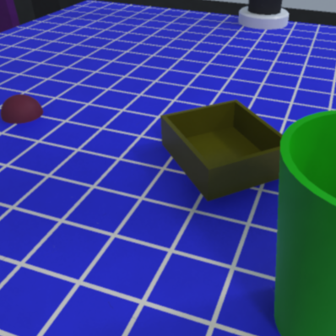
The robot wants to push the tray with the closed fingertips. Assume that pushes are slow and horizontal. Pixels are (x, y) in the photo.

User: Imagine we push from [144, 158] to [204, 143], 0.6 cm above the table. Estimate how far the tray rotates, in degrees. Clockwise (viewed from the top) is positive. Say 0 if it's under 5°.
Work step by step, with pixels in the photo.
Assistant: In the photo, it goes mostly right.
The center of mass is at [223, 148]. Projected to the push's height, it's at [223, 153].
The push's line passes above the center of mass.
Pushing right, above the center of mass, turns it clockwise.
Answer: 25
